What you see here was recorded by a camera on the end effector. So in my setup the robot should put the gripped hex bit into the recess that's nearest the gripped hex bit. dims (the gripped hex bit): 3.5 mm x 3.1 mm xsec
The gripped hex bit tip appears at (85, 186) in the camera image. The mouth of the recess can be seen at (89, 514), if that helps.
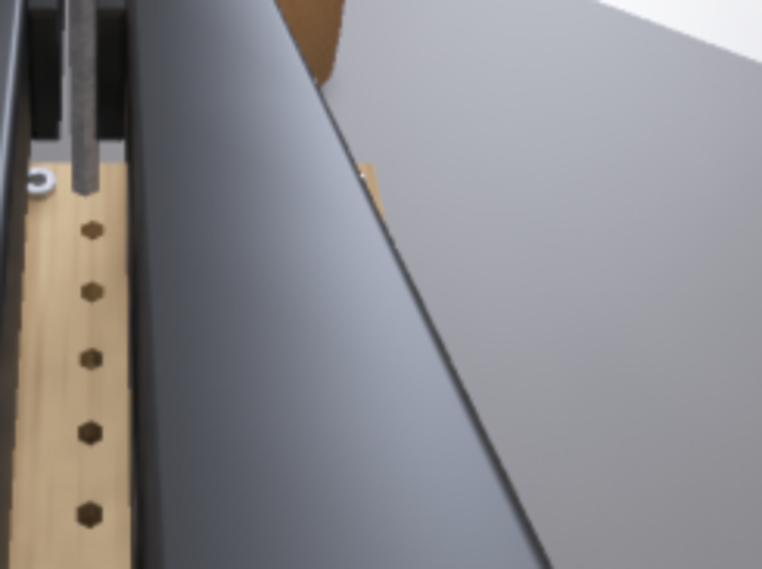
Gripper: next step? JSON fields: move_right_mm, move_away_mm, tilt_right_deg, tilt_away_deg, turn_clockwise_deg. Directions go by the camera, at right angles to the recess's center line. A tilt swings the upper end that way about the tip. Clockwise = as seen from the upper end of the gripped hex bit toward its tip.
{"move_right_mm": 0.0, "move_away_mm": 0.0, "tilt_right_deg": 0, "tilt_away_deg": 0, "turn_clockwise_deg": 0}
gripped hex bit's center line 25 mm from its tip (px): (83, 21)
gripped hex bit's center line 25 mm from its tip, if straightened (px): (83, 22)
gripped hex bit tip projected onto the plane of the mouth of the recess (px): (89, 514)
